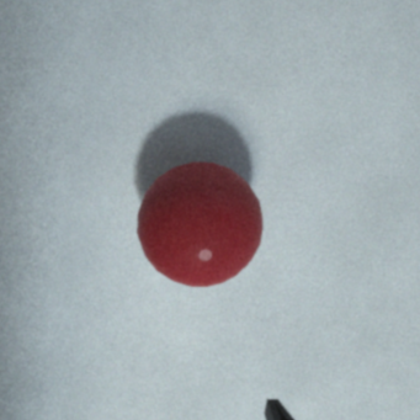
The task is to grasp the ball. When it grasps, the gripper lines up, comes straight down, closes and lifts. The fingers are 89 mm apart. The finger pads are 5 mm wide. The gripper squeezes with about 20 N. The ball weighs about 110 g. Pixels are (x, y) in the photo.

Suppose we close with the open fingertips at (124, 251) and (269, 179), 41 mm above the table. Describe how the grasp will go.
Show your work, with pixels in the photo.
Way in: clear.
The fingers overlap it by 29 mm from their tips.
Width at the pads: 67 mm
Once gripped, the pads press on it about 15° from head-on.
Weight: about 110 g
Center of mass: (198, 224), 8 mm horizontally from the middle of where it's gripped
The pads can hold that.
Answer: It's held firmly, and lifts cleanly.
